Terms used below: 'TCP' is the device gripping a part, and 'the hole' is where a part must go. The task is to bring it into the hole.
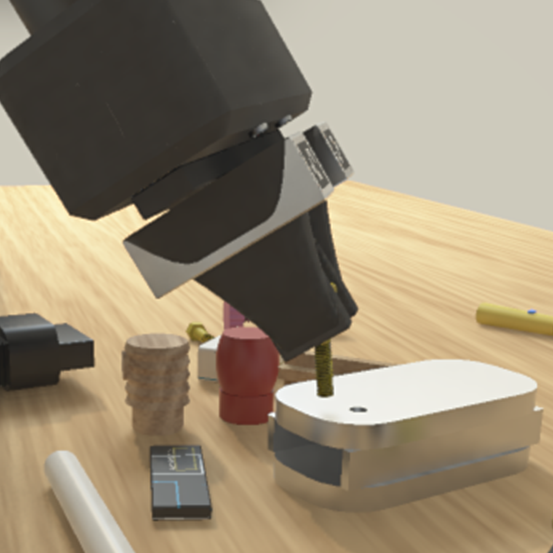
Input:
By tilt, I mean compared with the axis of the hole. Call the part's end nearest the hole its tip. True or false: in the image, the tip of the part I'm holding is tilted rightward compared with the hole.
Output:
True
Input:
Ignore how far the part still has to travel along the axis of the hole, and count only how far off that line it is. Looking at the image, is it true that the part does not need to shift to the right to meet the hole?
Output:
No
